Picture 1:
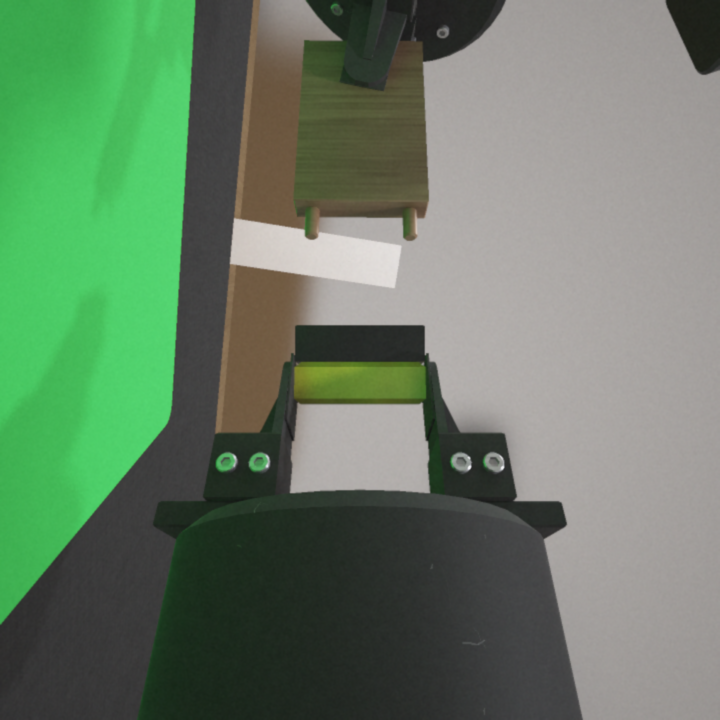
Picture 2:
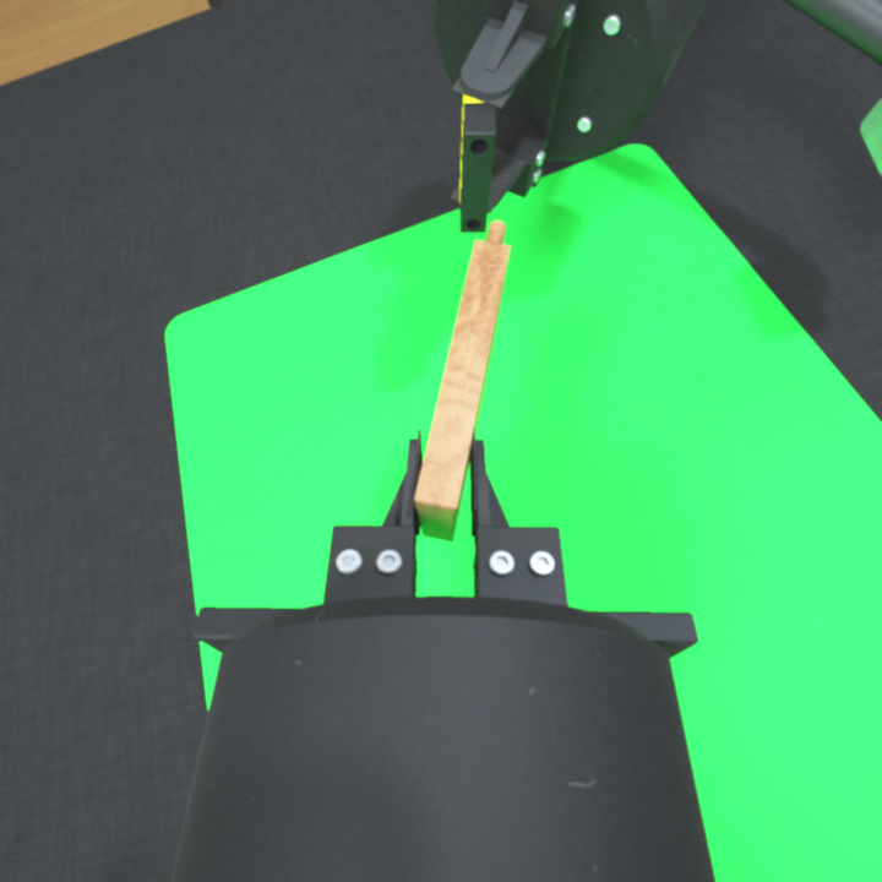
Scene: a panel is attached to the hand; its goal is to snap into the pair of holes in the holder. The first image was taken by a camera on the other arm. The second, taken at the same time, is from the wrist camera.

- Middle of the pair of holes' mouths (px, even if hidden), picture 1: x=359, y=327
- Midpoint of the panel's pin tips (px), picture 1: x=360, y=237
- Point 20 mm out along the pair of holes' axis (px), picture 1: x=359, y=265
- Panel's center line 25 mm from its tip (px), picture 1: x=361, y=171
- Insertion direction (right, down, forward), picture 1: [0.00, 0.99, -0.11]
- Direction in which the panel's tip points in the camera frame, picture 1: [-0.01, 0.95, -0.31]
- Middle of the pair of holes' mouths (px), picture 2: x=476, y=189
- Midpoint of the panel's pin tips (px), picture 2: x=493, y=263
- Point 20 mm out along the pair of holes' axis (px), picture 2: x=476, y=243
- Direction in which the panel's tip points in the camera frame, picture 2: [0.21, -0.92, 0.33]
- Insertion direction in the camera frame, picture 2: [0.01, -0.94, 0.33]
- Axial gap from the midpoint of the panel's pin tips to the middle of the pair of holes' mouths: 27.2 mm
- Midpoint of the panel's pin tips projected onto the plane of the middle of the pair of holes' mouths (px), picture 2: x=491, y=188
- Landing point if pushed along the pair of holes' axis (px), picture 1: x=360, y=324

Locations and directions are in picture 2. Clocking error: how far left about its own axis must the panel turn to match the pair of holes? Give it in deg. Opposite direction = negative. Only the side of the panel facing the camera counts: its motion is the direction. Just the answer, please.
0

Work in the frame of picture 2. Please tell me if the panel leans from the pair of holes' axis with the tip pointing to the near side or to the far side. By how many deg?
2° to the far side

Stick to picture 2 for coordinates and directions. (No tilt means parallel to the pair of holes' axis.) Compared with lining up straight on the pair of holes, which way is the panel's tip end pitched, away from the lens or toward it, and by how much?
Away from the lens, 2°

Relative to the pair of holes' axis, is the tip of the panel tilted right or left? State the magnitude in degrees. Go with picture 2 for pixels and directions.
11° right

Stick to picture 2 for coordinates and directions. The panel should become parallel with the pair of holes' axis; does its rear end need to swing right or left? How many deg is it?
11° right

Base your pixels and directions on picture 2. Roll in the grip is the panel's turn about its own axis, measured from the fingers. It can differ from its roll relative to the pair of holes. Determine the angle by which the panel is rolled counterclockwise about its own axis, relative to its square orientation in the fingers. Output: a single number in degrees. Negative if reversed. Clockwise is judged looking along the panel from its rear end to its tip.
0

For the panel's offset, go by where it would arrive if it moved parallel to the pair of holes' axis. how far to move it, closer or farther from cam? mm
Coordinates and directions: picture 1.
farther, 4.6 mm
